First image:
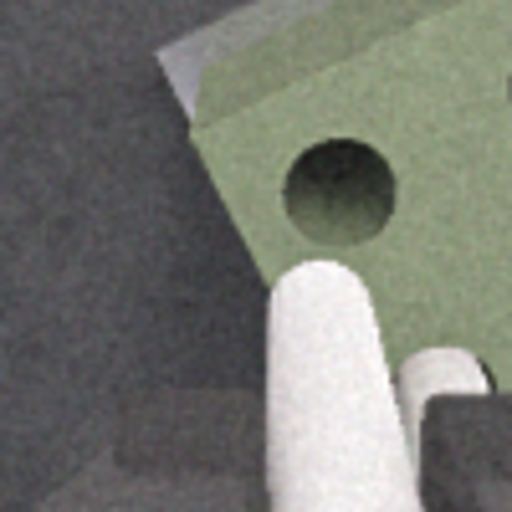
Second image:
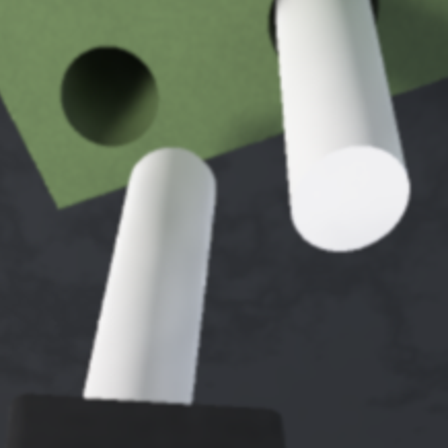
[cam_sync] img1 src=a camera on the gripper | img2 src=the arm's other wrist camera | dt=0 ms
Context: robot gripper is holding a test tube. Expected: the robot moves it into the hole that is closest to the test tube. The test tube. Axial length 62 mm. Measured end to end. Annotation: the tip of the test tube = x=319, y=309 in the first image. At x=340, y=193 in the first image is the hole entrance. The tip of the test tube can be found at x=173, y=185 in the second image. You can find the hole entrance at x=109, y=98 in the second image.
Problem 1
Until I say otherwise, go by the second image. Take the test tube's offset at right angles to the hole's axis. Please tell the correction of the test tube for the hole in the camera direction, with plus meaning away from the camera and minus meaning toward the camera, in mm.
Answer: -2.6 mm

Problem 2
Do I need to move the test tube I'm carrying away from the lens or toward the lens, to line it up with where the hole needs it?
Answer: I need to move it toward the lens.

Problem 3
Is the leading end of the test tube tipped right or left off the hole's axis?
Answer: right

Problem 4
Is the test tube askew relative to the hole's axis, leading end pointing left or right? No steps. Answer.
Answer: right
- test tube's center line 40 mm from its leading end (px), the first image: x=337, y=457
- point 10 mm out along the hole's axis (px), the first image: x=345, y=219
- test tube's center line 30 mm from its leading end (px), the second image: x=143, y=365
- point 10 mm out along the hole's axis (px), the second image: x=103, y=144
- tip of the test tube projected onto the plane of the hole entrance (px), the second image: x=176, y=127
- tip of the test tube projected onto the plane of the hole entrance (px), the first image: x=314, y=270
